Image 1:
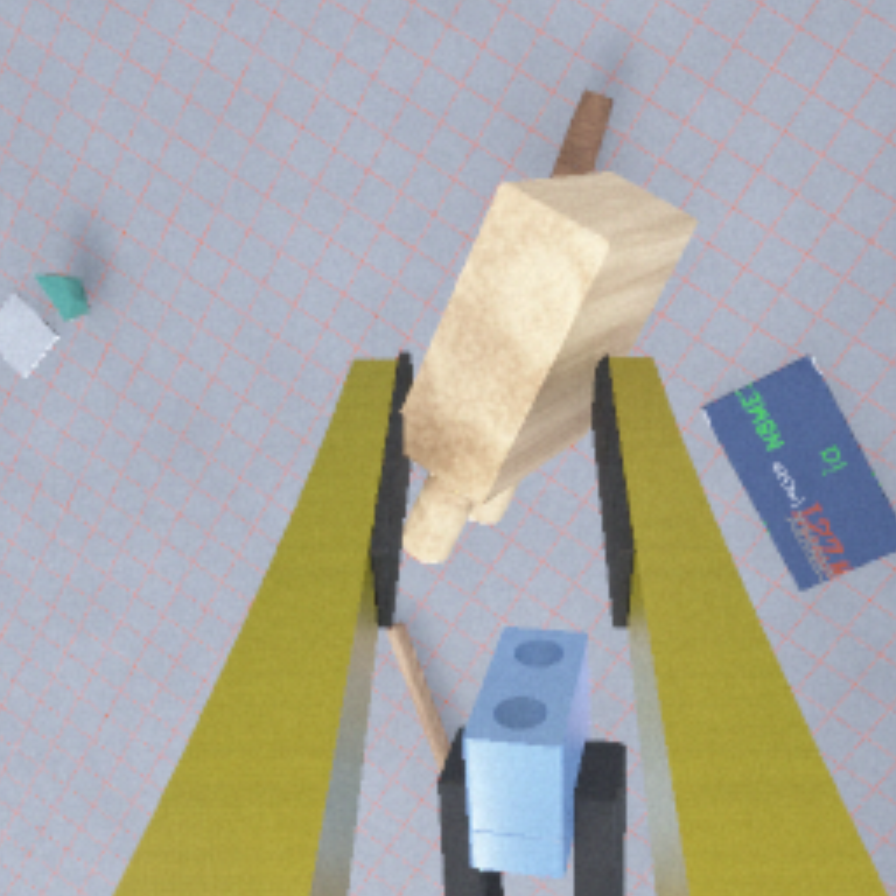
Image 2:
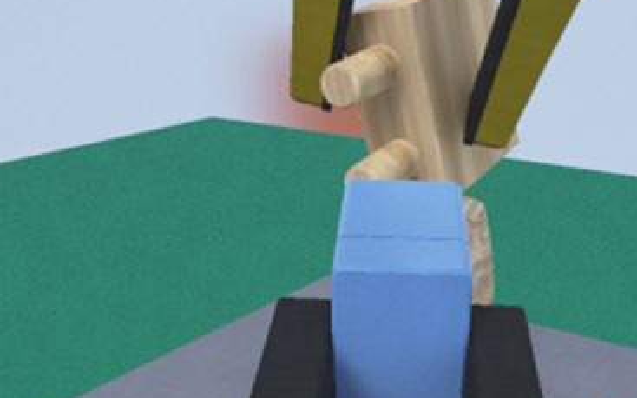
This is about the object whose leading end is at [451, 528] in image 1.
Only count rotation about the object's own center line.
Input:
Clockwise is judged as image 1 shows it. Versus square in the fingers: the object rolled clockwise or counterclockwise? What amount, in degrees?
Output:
27.7° clockwise
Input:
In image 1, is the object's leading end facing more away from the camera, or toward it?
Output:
Away
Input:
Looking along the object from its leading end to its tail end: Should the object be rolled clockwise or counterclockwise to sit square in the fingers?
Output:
Clockwise
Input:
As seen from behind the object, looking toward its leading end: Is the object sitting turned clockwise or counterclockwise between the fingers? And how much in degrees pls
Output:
27.7° clockwise
